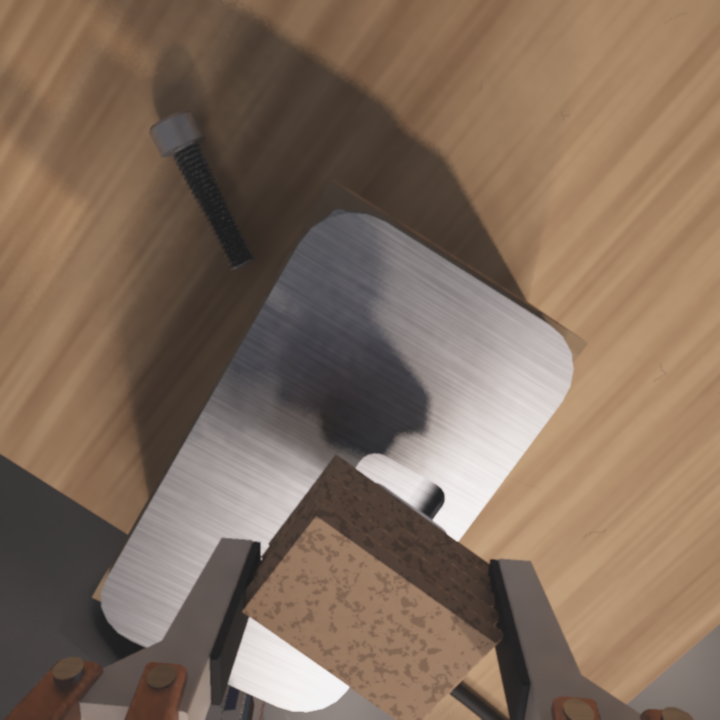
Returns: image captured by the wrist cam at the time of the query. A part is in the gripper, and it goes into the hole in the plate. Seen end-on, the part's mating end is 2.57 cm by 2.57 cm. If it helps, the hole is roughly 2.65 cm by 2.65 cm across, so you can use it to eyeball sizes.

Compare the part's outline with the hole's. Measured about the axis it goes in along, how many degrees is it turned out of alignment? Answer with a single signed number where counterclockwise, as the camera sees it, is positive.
-3 degrees
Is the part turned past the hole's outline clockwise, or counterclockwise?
clockwise
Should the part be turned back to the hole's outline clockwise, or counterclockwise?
counterclockwise
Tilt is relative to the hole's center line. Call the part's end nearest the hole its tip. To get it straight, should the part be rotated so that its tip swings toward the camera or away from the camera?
Toward the camera
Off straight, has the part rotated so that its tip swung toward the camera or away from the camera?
Away from the camera
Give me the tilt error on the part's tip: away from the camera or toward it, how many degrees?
Away from the camera, 4°
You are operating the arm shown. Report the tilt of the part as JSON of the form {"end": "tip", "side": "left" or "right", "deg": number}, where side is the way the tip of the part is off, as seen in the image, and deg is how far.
{"end": "tip", "side": "right", "deg": 9}
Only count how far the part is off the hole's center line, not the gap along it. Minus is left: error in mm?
-1.7 mm
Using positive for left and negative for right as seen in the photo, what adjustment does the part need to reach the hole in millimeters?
-1.7 mm
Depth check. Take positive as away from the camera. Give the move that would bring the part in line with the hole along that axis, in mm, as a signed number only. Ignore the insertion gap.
+1.4
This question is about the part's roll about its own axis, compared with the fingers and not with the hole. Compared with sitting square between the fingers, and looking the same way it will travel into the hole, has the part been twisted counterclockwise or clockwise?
clockwise
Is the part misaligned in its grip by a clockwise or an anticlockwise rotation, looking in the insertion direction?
Clockwise
